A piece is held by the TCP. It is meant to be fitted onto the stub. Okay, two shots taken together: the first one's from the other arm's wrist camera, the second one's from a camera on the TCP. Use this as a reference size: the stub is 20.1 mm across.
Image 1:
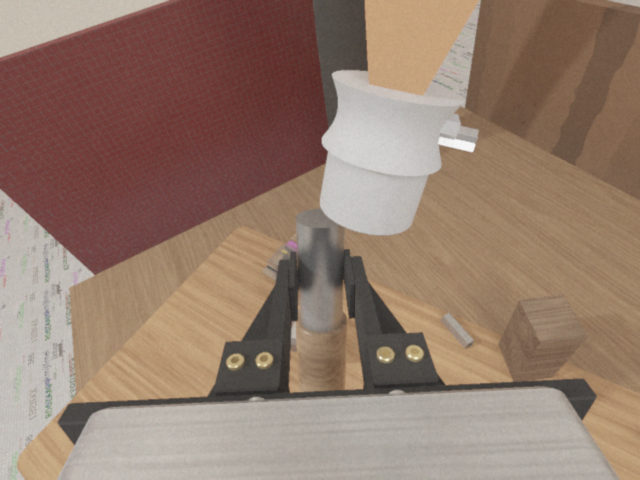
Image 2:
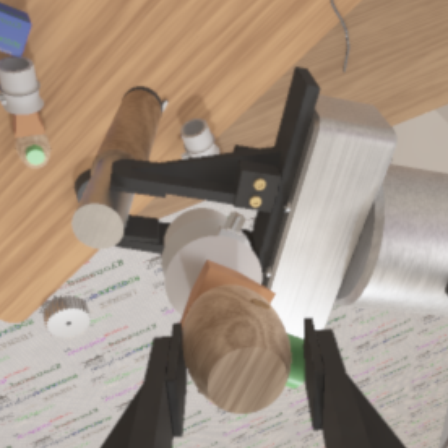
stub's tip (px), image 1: (320, 217)
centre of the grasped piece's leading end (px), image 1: (365, 209)
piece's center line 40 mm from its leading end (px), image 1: (405, 55)
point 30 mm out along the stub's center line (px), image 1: (319, 142)
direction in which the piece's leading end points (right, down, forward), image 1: [-0.15, 0.82, 0.55]
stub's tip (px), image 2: (97, 226)
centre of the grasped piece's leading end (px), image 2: (201, 242)
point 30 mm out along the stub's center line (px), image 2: (82, 267)
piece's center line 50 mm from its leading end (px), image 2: (222, 306)
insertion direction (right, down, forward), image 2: [-0.05, -0.57, 0.82]
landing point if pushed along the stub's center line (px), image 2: (202, 218)
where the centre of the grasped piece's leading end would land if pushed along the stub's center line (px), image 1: (362, 267)
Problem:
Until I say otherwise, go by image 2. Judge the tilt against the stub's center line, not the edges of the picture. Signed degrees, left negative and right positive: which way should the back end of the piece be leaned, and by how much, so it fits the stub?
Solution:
-6.9°
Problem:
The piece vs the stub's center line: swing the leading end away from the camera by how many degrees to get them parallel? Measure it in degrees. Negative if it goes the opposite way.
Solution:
-9.6
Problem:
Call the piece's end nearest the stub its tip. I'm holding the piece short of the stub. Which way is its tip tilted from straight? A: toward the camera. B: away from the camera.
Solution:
B
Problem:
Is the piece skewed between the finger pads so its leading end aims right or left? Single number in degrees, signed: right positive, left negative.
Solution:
-9.5
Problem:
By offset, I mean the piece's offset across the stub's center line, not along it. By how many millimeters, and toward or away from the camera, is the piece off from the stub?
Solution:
14.6 mm toward the camera.
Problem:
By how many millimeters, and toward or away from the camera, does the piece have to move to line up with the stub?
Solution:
14.6 mm away from the camera.
